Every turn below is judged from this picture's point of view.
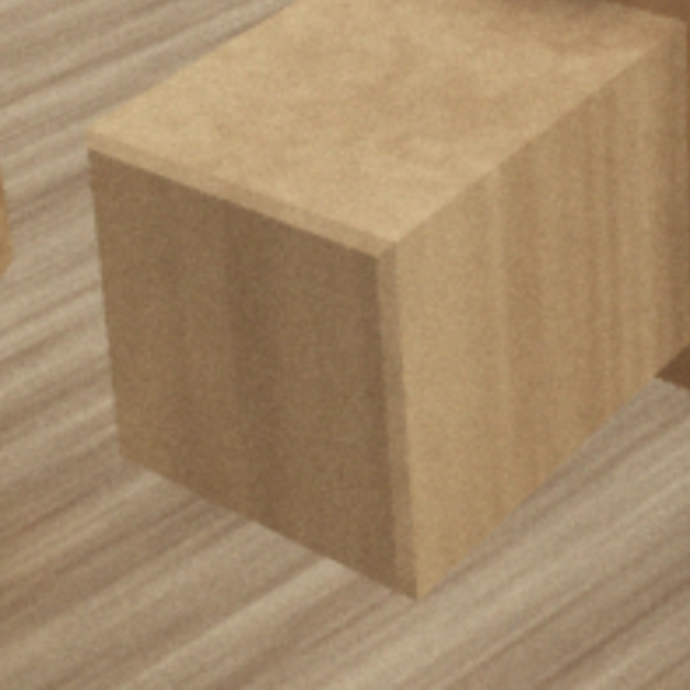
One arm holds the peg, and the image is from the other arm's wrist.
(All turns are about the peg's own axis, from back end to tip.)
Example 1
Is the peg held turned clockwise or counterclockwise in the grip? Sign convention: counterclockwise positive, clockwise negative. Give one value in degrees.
22.2
